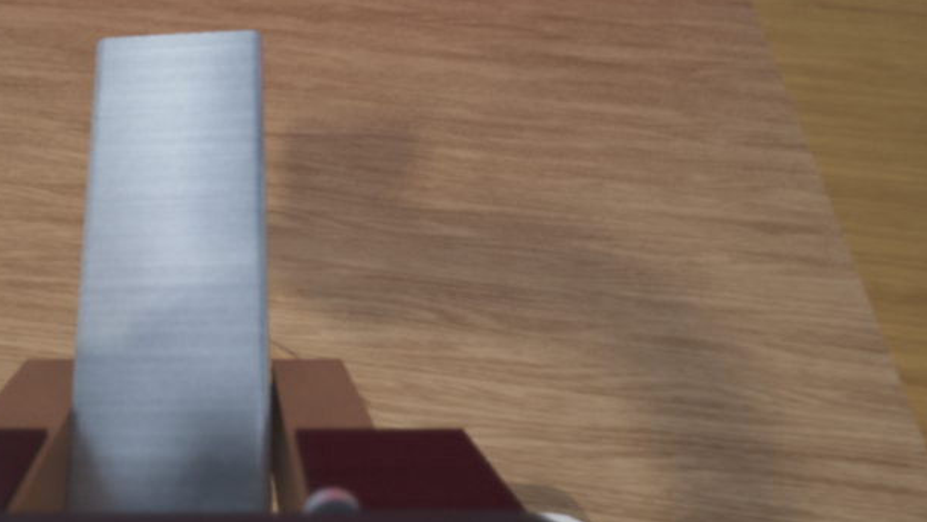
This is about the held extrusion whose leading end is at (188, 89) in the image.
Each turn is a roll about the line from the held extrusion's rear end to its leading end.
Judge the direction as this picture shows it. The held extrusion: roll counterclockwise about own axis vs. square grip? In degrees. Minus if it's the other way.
+4.2
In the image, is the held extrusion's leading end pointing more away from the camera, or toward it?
Away
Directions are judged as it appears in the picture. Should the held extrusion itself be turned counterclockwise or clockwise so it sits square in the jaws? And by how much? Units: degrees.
4.2° clockwise
